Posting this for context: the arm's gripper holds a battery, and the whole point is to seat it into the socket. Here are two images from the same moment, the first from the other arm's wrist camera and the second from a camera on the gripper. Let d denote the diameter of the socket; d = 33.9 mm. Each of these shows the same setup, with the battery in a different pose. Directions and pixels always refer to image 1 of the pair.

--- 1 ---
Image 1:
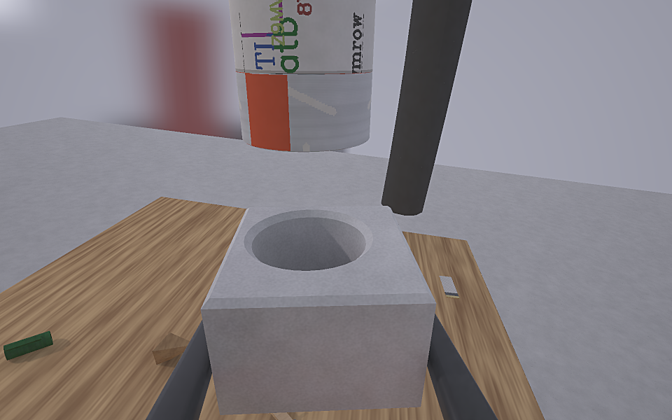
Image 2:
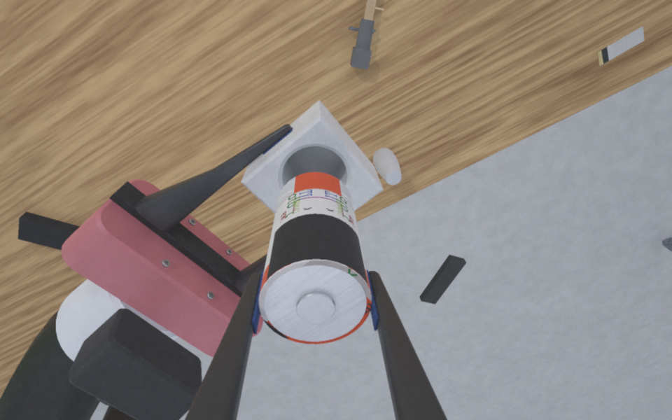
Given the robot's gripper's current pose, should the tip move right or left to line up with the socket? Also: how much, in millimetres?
0 mm
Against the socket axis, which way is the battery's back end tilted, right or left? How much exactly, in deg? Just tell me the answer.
0°
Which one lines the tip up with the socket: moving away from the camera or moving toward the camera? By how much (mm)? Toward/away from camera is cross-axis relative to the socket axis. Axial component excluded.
0 mm

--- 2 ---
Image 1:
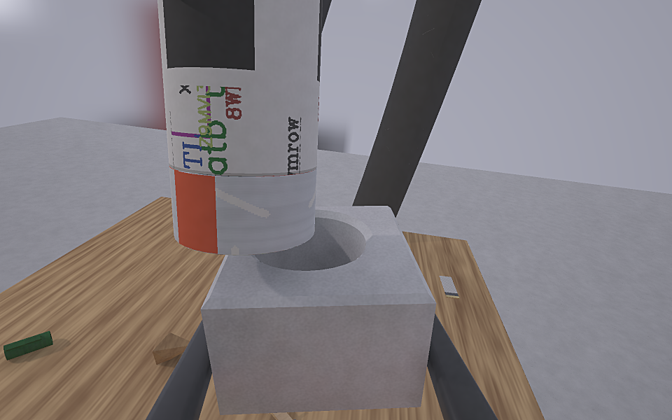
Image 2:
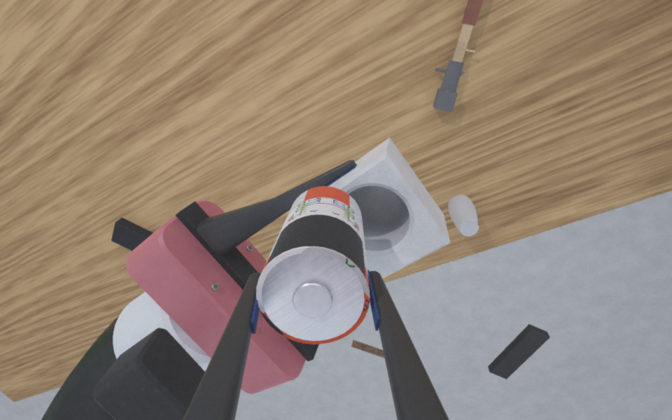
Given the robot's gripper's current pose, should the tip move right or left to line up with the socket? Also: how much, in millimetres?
Right, 16 mm
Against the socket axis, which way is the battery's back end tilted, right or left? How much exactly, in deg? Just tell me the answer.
Right, 4°
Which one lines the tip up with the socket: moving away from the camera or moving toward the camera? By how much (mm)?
Away, 13 mm

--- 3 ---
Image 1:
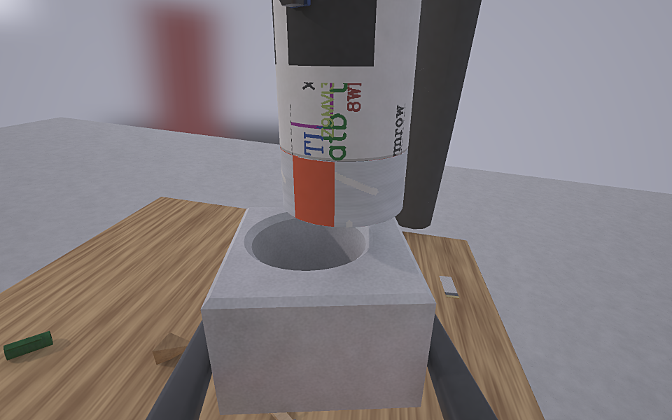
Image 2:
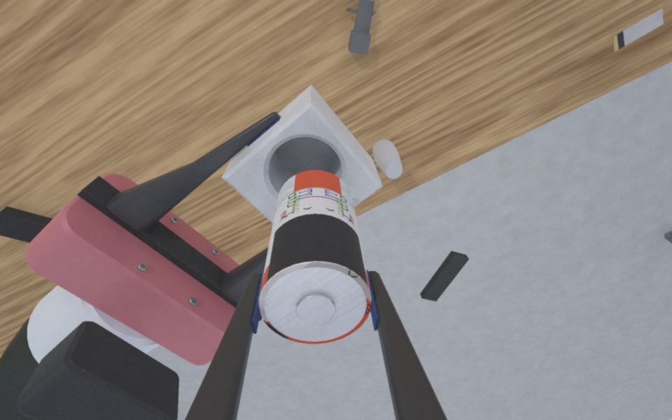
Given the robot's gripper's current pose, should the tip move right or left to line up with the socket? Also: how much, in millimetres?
Left, 10 mm
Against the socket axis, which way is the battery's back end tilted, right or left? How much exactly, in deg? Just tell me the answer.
0°
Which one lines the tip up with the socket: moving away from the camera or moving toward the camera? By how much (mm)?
Away, 2 mm

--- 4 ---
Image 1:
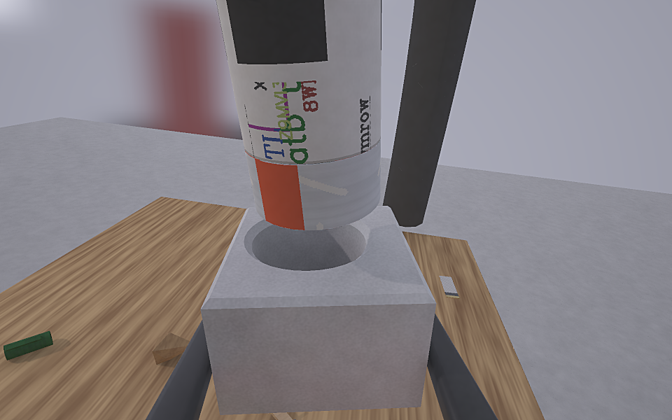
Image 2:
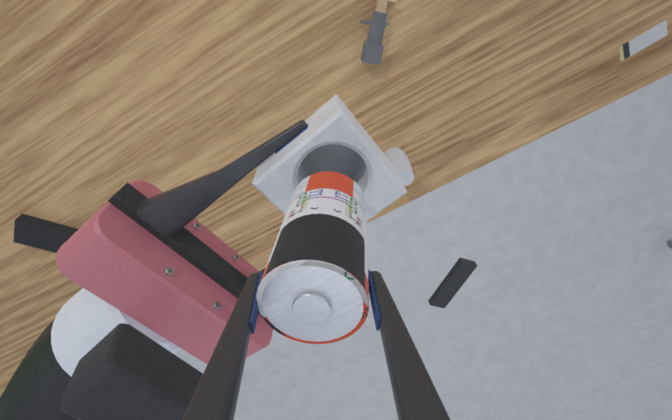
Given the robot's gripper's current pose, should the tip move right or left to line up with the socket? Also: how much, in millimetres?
Left, 3 mm
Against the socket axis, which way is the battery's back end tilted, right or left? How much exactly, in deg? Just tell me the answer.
Left, 4°
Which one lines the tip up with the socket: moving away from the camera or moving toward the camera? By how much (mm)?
Away, 6 mm

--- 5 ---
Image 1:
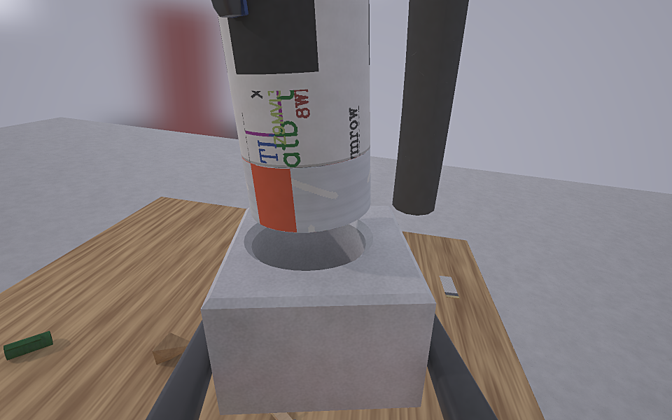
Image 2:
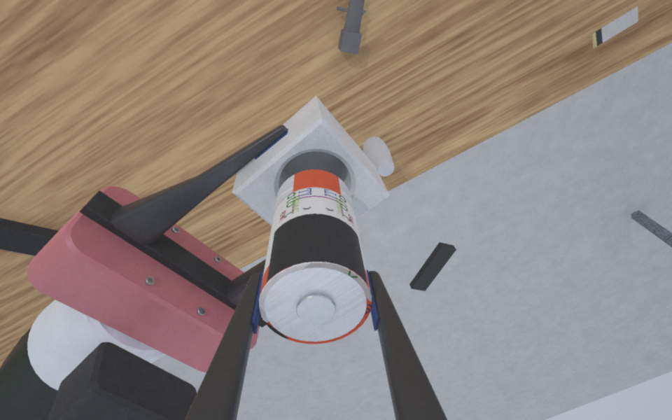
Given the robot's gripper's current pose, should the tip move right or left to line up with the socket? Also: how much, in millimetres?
Left, 1 mm
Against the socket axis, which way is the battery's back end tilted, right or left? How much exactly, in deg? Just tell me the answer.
Left, 3°
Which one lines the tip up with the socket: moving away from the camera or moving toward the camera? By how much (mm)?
Away, 3 mm
